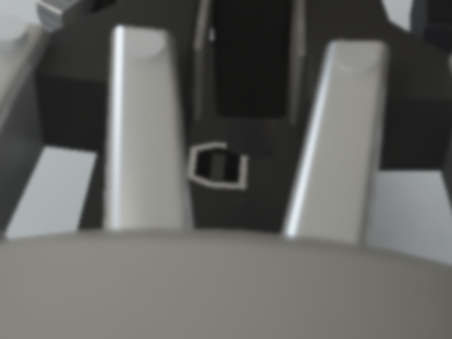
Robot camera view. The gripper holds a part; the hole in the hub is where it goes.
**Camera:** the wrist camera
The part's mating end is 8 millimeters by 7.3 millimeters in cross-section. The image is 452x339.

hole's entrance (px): [217, 164]
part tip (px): [250, 138]
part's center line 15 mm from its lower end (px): [252, 73]
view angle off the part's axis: 41°
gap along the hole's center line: 11.2 mm
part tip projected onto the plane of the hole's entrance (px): [247, 183]
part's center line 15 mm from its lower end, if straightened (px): [255, 70]
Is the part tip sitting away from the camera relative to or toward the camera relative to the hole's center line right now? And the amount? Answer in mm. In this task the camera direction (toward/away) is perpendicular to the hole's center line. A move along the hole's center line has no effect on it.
toward, 3.8 mm
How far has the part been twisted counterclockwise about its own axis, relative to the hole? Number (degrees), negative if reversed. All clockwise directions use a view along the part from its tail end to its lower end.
0
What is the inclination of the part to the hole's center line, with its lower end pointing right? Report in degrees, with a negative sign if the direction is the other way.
2
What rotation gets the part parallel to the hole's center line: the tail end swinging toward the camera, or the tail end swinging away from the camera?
away
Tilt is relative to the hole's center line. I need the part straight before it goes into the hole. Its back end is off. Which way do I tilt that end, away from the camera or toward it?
Away from the camera.
